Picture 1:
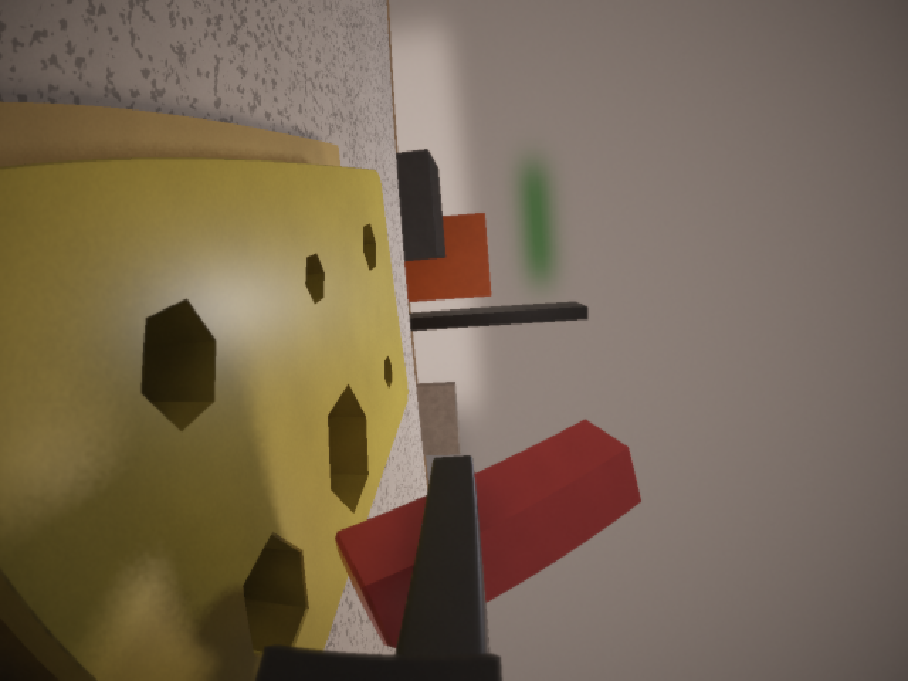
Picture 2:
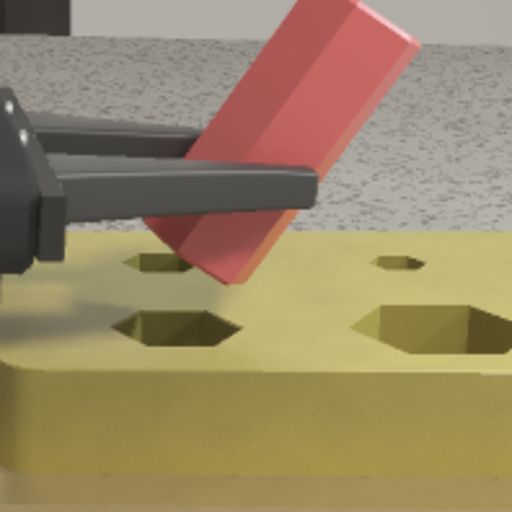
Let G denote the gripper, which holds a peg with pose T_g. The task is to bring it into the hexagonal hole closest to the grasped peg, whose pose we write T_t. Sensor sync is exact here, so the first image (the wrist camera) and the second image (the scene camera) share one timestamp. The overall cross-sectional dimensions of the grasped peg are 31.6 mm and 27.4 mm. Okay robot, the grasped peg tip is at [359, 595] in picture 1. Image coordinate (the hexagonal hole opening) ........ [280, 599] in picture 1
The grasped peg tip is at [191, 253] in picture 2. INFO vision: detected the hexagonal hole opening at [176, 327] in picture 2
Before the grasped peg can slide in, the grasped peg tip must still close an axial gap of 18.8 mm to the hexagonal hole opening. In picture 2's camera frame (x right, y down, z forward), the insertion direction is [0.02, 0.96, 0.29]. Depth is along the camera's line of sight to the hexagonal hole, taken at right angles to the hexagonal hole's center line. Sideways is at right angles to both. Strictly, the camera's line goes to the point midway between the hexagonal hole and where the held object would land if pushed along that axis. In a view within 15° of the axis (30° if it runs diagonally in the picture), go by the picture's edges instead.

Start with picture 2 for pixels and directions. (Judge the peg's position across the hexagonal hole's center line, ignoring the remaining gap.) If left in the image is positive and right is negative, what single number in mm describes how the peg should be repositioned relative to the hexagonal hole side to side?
+3 mm
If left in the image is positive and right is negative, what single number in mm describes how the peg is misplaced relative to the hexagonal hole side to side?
-3 mm
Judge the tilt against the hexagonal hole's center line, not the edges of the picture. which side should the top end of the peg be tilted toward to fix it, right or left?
left
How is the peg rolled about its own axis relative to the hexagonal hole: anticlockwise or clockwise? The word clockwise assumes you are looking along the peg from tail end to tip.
anticlockwise
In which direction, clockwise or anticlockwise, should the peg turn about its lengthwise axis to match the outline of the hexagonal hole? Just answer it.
clockwise
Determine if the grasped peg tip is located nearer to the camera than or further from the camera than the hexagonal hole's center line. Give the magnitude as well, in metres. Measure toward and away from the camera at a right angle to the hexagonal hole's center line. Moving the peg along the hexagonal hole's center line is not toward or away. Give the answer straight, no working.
further, 0.001 m
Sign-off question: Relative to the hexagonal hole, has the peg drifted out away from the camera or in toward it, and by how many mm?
Out away from the camera, 1 mm
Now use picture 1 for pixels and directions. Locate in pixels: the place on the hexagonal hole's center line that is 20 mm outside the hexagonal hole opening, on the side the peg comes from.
[363, 609]
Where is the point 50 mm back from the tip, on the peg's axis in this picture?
[542, 505]
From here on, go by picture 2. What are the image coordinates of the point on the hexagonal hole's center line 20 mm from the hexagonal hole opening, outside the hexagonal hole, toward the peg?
[178, 250]
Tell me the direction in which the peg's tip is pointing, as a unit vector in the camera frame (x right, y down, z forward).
[-0.54, 0.80, 0.26]
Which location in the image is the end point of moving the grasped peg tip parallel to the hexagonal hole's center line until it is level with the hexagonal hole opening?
[189, 326]
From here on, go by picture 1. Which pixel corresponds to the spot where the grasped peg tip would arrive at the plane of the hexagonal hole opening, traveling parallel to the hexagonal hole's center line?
[283, 586]
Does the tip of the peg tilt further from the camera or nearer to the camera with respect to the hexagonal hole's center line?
nearer
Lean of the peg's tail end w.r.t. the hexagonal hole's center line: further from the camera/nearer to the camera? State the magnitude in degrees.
further, 20°
